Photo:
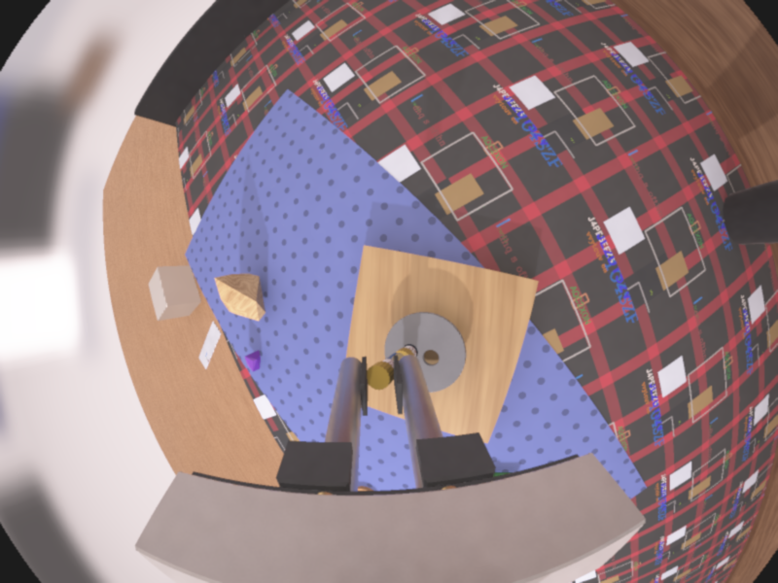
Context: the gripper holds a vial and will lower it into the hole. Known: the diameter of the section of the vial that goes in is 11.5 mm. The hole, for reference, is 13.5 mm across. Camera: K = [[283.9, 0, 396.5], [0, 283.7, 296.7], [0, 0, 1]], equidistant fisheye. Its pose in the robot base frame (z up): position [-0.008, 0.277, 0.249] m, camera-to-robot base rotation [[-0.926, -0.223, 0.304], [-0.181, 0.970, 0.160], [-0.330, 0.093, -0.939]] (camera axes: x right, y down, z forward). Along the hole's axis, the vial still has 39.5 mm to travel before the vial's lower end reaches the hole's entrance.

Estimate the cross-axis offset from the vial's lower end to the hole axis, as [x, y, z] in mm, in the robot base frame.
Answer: [-15.1, 6.3, 0.0]
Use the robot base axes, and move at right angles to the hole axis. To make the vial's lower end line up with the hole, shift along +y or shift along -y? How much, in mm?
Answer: +y, 6.3 mm
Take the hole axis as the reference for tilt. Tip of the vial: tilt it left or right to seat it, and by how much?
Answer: Right by 2°
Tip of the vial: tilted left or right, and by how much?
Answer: Left by 2°
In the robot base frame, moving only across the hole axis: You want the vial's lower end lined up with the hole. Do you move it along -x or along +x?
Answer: -x
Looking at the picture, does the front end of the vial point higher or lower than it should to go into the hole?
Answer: lower
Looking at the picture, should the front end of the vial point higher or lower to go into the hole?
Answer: higher
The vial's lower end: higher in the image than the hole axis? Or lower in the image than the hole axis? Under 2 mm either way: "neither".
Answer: higher
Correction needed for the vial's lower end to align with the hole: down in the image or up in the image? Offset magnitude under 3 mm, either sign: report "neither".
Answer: down
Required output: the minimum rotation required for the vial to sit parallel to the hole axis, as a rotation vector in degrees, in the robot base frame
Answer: [-3, 1, 0]
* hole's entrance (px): (430, 357)
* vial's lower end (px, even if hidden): (398, 360)
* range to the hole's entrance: 22.6 cm
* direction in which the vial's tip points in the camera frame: [0.30, -0.04, 0.95]
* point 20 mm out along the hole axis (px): (424, 366)
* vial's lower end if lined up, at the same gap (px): (417, 375)
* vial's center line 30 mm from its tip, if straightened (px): (381, 375)
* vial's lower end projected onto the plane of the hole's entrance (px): (414, 345)
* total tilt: 4 degrees
